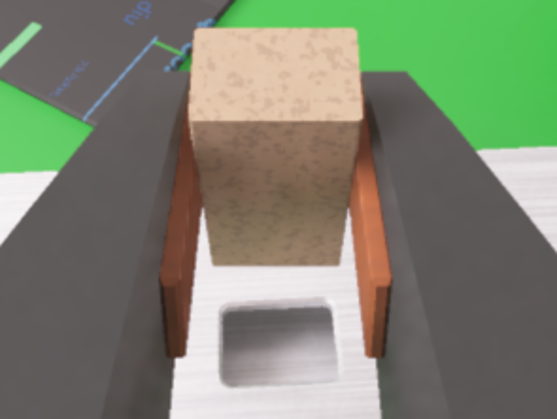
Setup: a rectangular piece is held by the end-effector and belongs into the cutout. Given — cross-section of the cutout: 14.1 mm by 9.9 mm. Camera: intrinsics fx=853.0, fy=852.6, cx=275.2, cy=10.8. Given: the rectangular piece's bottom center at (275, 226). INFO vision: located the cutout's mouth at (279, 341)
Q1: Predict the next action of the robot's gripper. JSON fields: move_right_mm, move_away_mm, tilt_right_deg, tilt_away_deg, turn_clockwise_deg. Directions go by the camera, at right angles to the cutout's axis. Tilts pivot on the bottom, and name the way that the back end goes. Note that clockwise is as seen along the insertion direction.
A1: {"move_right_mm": 0.4, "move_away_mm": 0.0, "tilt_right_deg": 0, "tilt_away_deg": 5, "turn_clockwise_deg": -3}
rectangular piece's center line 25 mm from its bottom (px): (275, 88)
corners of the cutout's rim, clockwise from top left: (221, 305), (332, 299), (340, 378), (222, 385)
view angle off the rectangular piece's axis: 24°
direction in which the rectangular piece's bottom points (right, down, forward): [0.00, 0.62, 0.78]
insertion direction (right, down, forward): [0.00, 0.69, 0.73]
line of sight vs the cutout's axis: 22°
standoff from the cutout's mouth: 27.9 mm
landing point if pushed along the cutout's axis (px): (275, 341)
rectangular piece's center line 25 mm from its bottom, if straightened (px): (275, 65)
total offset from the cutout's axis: 0.4 mm
